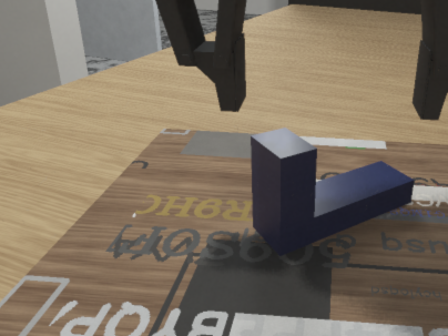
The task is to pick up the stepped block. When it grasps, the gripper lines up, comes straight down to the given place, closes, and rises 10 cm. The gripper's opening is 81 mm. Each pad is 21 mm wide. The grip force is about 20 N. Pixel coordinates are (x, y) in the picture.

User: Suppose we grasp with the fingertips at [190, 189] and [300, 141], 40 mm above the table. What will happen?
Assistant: It's held firmly, and lifts cleanly.
